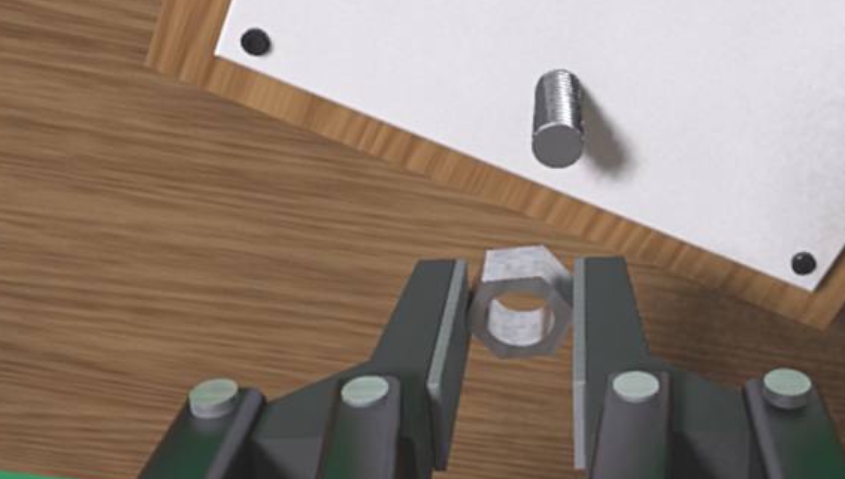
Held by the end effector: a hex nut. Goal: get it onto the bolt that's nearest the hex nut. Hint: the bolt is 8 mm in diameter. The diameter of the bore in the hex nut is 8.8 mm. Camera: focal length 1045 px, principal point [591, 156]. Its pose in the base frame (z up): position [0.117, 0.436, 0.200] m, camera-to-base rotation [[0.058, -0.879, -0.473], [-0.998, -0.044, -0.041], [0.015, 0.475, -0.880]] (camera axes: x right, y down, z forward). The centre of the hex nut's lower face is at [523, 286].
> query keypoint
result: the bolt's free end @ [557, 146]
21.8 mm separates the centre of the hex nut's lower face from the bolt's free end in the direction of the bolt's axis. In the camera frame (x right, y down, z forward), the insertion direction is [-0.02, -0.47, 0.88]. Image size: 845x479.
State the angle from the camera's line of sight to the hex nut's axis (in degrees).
37.5°
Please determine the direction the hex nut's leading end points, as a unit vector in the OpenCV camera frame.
[0.01, -0.50, 0.86]
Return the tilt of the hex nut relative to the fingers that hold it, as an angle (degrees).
8.6°
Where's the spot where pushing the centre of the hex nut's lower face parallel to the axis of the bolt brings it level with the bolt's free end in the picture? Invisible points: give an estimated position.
[529, 201]
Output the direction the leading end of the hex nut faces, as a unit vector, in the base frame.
[0.03, -0.02, -1.00]
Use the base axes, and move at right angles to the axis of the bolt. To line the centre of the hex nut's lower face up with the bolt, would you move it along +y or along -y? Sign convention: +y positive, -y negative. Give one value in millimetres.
-3.9
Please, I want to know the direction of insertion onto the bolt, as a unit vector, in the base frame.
[0.00, 0.00, -1.00]
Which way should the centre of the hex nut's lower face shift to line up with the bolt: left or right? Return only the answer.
Right
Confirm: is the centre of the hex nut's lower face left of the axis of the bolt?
Yes
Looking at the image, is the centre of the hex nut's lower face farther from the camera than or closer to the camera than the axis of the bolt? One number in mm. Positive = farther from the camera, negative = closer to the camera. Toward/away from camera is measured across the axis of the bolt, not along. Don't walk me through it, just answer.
9.6
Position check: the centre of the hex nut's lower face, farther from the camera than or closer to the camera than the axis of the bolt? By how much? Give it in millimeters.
Farther, 9.6 mm
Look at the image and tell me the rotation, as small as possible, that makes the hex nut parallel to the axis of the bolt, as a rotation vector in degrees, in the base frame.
[1, 2, 0]
